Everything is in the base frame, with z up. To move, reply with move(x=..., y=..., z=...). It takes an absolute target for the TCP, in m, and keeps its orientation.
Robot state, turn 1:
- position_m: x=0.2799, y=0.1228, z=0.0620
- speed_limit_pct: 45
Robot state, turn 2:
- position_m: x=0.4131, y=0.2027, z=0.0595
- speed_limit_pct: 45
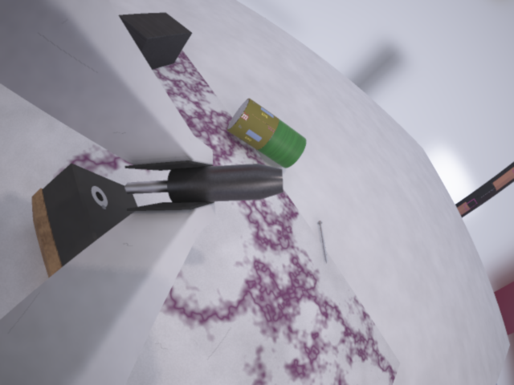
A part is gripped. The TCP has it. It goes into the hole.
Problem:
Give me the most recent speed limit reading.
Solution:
45%
